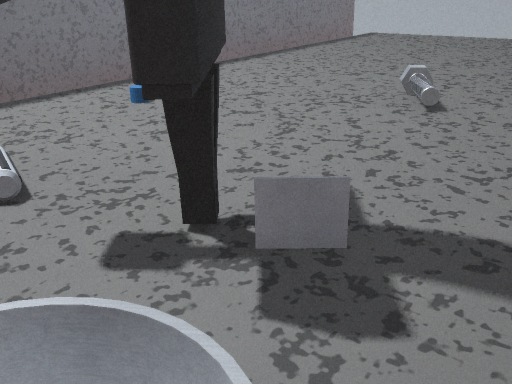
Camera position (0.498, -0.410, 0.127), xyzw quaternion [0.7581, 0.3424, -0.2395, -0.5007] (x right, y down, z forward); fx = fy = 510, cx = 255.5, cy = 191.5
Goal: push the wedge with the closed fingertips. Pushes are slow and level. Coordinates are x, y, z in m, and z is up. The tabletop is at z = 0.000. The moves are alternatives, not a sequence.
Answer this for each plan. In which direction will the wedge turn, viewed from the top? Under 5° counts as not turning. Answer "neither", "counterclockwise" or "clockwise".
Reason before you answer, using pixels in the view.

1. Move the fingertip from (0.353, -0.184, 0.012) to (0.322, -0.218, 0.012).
Center of mass: (298, 202)
Path: (400, 202) to (316, 203)
The line of the push goes through the center of mass.
That leaves almost no lever to turn it.
Answer: neither

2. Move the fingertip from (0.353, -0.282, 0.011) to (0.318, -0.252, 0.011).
Center of mass: (298, 202)
Path: (267, 268) to (266, 222)
Looking along the push, its line passes 0.018 m left of the center of mass.
Pushing on the left turns it clockwise.
Answer: clockwise

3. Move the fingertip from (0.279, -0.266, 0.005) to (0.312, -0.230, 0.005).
Center of mass: (298, 202)
Path: (201, 217) to (288, 216)
The line of the push goes through the center of mass.
That leaves almost no lever to turn it.
Answer: neither

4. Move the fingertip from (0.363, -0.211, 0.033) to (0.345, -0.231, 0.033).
Center of mass: (298, 202)
Path: (388, 184) to (333, 185)
Looking along the push, its line passes 0.025 m left of the center of mass.
Pushing on the left turns it clockwise.
Answer: clockwise

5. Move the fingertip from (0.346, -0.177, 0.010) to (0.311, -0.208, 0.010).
Center of mass: (298, 202)
Path: (396, 198) to (314, 196)
Looking along the push, its line passes 0.016 m right of the center of mass.
Pushing on the right turns it counterclockwise.
Answer: counterclockwise

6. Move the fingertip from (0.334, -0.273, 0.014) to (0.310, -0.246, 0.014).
Center of mass: (298, 202)
Path: (254, 239) to (264, 207)
Looking along the push, its line passes 0.017 m left of the center of mass.
Pushing on the left turns it clockwise.
Answer: clockwise
